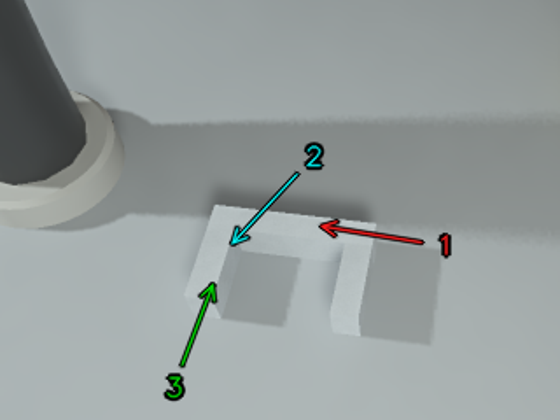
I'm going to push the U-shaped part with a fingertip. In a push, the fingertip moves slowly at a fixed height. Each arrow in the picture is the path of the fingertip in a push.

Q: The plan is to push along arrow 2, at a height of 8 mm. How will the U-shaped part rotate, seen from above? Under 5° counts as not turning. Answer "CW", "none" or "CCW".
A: CCW
